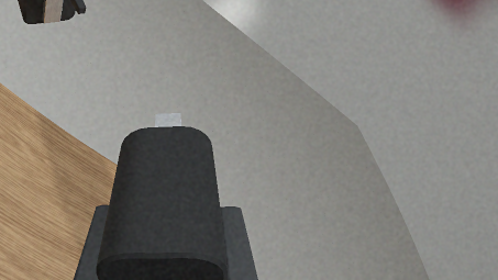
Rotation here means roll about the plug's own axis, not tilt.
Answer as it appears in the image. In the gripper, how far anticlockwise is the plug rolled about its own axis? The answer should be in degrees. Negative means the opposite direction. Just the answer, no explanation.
+3.5
